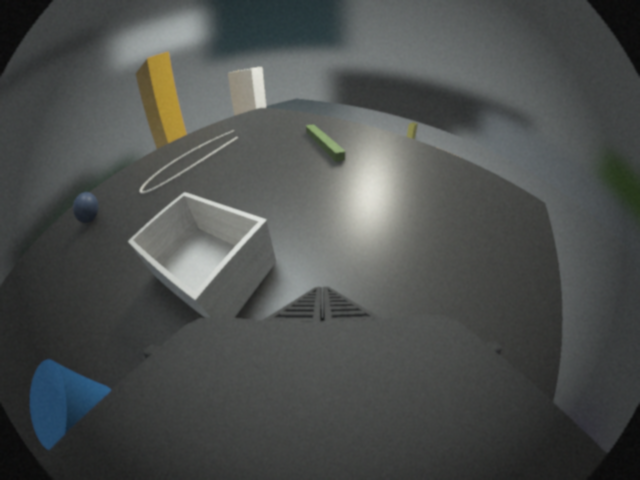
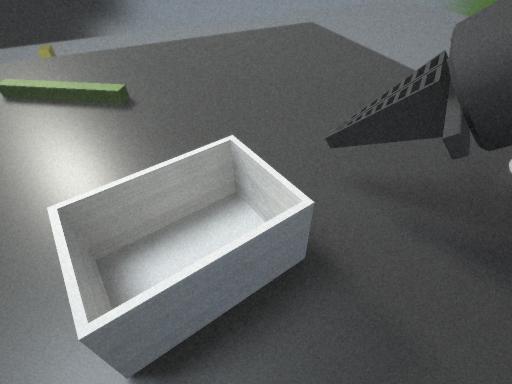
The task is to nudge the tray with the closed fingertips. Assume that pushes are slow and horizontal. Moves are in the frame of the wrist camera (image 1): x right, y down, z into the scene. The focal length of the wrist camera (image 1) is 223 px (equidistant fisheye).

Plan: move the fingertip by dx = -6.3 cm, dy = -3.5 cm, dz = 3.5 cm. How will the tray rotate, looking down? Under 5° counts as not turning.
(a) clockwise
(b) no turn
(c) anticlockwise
c
